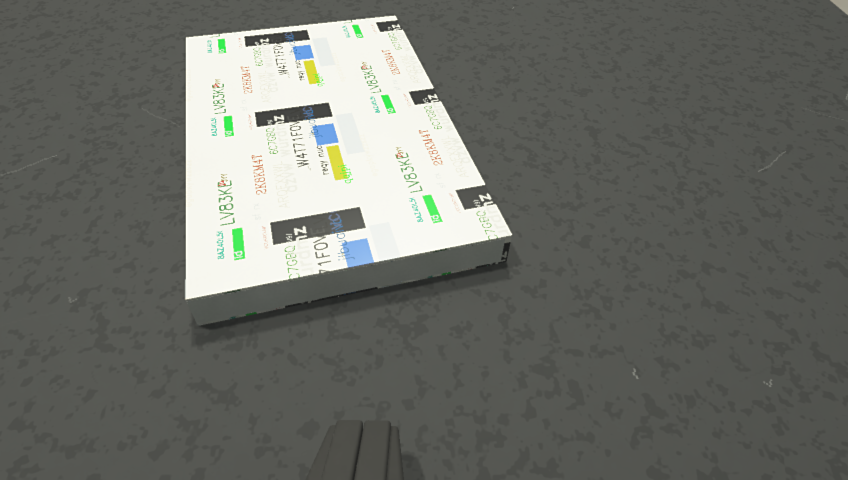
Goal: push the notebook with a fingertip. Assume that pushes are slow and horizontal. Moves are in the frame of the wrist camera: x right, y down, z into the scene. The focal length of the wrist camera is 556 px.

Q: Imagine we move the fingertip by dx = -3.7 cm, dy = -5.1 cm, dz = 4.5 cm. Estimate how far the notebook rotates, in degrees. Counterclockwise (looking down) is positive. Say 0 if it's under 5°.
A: -12

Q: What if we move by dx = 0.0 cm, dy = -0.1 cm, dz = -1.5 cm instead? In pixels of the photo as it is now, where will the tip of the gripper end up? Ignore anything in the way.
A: (356, 475)

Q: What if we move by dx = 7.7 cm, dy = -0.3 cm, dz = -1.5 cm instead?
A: (751, 465)
